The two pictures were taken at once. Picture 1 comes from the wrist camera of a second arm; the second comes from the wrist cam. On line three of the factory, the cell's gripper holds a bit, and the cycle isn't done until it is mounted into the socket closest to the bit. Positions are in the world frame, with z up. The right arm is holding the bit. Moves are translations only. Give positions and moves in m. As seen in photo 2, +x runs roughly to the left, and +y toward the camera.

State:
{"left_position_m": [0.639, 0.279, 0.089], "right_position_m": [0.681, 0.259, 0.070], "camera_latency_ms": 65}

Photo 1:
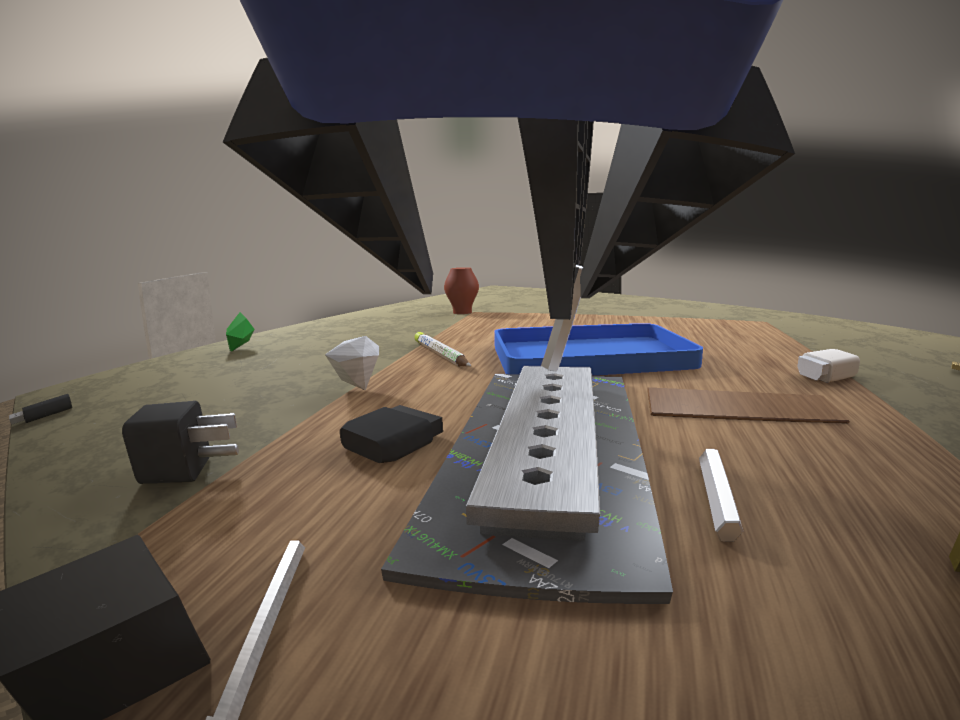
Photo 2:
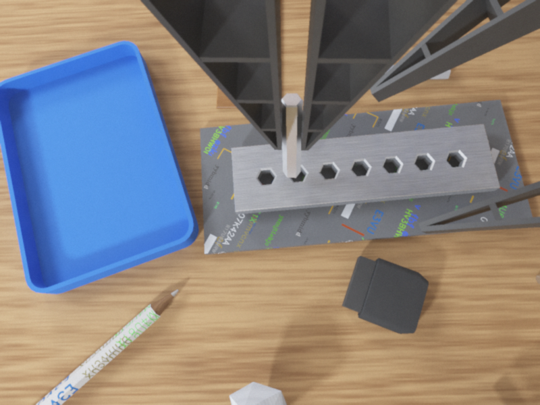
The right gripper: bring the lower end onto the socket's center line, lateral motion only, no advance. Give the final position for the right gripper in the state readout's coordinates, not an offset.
[0.677, 0.257, 0.070]
